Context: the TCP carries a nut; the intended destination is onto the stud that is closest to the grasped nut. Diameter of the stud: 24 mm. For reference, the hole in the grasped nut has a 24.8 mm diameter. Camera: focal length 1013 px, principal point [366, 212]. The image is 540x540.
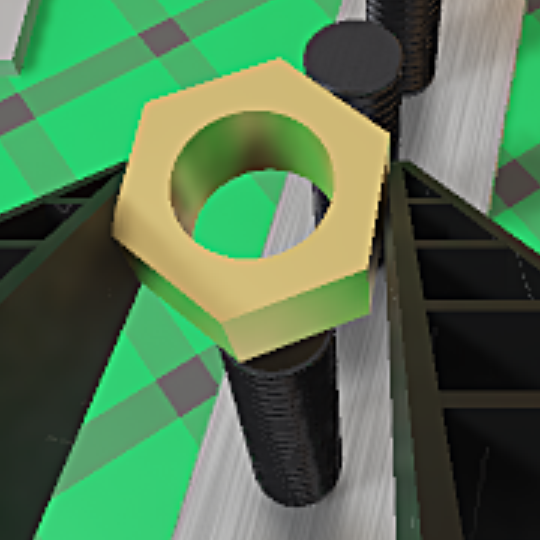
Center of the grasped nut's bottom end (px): [266, 235]
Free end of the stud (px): [274, 319]
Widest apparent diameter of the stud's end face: 113 px
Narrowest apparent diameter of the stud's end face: 99 px
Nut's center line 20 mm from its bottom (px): [252, 183]
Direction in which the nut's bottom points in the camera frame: [0.02, 0.41, 0.91]
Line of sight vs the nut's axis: 24°
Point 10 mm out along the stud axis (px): [270, 295]
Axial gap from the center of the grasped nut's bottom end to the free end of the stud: 31 mm
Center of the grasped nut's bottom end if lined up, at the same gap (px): [260, 236]
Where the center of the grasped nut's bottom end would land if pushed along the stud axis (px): [279, 319]
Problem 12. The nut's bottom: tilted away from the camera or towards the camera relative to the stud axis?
Away
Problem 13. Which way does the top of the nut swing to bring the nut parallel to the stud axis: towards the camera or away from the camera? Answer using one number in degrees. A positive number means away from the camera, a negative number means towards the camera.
8
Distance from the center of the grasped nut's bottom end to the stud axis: 1 mm
